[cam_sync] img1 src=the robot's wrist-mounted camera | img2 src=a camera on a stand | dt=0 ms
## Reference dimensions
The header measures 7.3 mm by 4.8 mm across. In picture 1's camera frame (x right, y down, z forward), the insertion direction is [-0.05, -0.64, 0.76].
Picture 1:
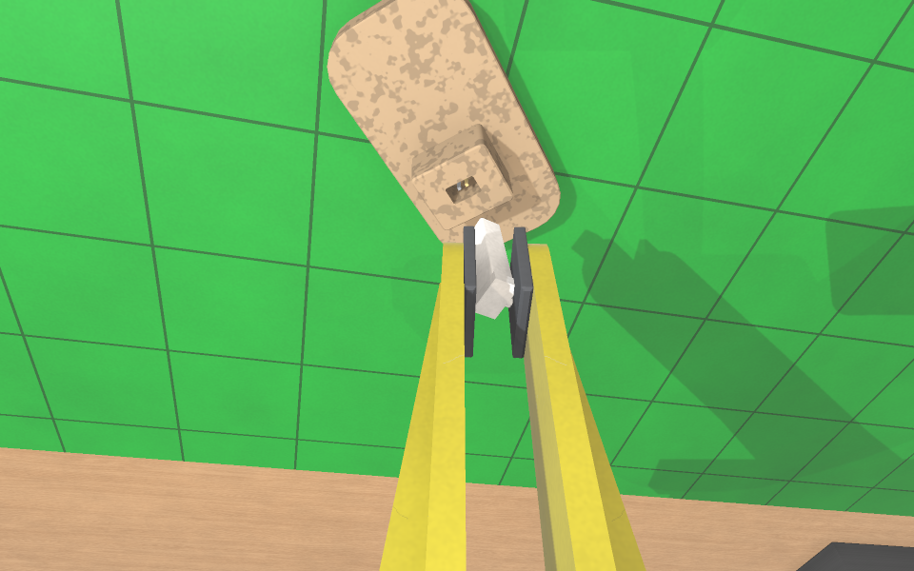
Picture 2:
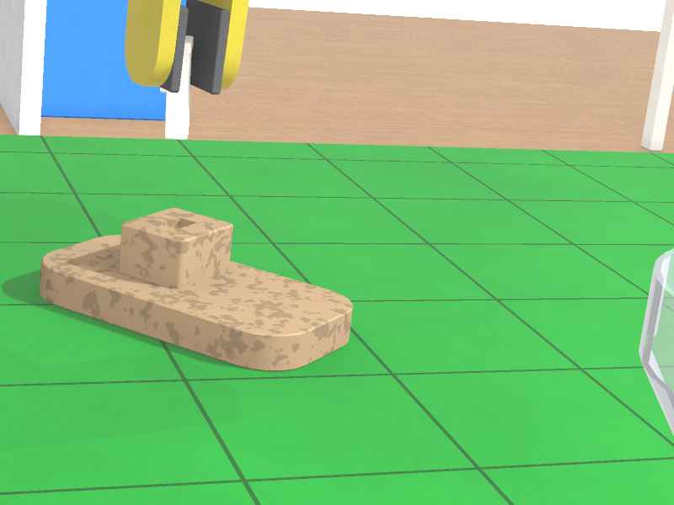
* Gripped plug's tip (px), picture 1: (481, 233)
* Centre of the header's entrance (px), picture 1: (463, 190)
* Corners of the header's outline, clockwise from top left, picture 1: (444, 189), (472, 175), (482, 191), (454, 204)
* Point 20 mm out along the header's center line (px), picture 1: (468, 241)
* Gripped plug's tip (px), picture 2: (176, 135)
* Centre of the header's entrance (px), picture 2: (178, 223)
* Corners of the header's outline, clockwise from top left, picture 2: (158, 223), (179, 217), (197, 222), (177, 229)
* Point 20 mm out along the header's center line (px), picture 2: (185, 131)
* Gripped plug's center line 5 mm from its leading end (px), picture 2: (177, 112)
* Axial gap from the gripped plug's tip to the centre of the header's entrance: 19.6 mm
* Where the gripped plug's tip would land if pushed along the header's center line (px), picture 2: (169, 226)
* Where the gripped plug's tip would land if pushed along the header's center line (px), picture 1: (475, 184)

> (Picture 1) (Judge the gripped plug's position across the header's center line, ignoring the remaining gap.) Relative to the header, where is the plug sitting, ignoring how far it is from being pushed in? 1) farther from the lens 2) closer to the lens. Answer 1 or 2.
2

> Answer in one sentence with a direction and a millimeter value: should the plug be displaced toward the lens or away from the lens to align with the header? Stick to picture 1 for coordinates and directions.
It should be displaced 1.3 mm away from the lens.

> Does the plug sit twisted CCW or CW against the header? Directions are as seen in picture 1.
It sits twisted 32.8° CCW.

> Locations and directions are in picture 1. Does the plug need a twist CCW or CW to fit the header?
It needs a 32.8° twist CW.

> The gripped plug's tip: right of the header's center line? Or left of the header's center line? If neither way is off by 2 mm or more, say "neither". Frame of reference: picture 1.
Right

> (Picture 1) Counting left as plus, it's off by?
-2.9 mm

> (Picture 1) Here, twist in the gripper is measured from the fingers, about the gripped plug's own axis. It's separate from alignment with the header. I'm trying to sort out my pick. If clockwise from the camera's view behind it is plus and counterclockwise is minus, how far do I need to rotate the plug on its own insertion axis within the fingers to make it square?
-27.7°

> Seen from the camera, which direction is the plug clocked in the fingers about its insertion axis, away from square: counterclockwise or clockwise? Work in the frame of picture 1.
clockwise

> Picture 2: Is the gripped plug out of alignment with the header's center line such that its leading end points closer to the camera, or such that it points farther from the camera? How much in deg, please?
Farther, 0.5°
